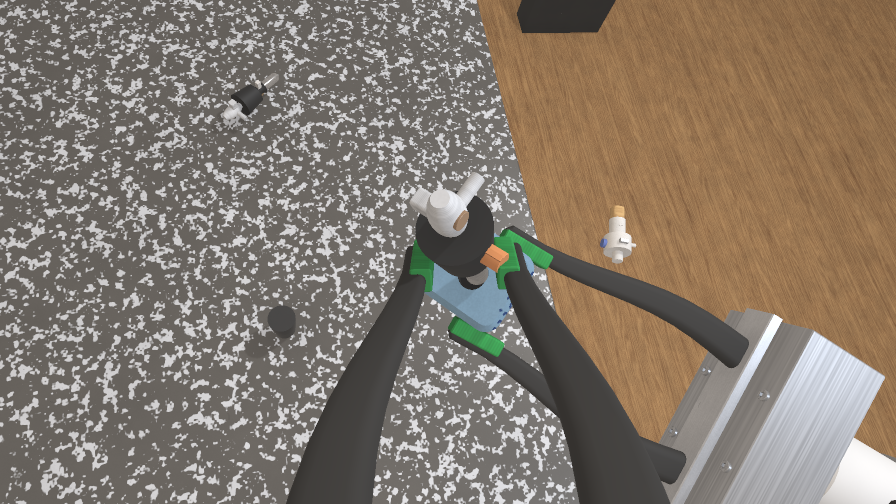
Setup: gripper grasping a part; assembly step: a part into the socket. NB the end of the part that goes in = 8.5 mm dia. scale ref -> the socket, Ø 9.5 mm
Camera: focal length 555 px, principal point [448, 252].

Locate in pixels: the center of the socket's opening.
[471, 275]
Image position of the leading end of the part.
[477, 275]
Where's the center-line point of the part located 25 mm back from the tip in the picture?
[466, 253]
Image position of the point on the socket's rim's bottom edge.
[471, 288]
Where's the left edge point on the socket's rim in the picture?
[459, 275]
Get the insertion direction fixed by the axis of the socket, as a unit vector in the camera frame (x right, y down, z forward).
[0.05, 0.11, 0.99]
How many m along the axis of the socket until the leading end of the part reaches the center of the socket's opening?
Can't tell exactly when looking along the axis: probably 0.000 to 0.006 m. A side view would help.
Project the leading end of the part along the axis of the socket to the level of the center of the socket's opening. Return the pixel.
[477, 275]
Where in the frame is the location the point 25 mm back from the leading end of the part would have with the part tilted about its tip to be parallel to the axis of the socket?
[477, 270]
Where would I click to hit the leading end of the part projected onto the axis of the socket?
[471, 275]
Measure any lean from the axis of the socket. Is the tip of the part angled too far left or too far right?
Too far right
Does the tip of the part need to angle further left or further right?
Further left
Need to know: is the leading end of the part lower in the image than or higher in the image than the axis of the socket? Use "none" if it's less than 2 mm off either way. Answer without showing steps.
none
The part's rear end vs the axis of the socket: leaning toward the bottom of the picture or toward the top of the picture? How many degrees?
13° up
